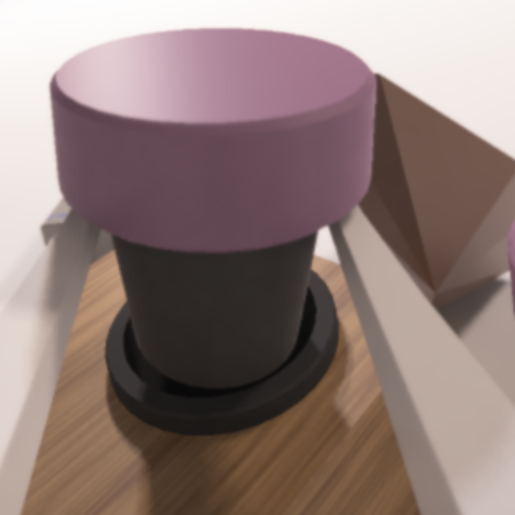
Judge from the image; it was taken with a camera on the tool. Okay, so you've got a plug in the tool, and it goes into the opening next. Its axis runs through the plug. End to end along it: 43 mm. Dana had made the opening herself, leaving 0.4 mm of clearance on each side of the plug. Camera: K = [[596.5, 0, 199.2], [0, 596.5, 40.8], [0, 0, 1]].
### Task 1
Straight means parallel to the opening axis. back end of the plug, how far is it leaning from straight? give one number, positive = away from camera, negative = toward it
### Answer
-3°
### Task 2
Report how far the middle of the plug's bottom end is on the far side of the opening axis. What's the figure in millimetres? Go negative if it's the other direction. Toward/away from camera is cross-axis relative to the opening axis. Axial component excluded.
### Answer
-4.2
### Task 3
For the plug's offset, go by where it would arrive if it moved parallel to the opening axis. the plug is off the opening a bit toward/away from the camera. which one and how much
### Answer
toward, 4.2 mm
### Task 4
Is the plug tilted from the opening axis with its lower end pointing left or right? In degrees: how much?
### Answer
10° left
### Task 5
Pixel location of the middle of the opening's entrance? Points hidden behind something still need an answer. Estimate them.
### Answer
(218, 316)
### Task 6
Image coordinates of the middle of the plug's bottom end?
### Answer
(215, 321)
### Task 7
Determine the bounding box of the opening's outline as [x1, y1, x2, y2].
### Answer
[122, 257, 316, 397]
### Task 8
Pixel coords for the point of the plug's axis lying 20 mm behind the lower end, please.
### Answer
(213, 208)
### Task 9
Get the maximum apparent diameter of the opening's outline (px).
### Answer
198
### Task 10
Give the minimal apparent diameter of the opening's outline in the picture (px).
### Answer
133
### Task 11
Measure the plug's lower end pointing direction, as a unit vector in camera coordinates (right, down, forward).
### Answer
[0.02, 0.97, 0.26]
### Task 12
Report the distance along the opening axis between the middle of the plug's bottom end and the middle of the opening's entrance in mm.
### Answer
2.5 mm
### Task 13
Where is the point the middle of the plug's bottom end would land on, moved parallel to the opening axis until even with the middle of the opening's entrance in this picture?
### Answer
(219, 335)
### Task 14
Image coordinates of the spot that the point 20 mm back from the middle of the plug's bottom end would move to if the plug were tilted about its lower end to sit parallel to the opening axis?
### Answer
(189, 209)
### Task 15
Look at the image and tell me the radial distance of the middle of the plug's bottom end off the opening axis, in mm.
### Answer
4.2
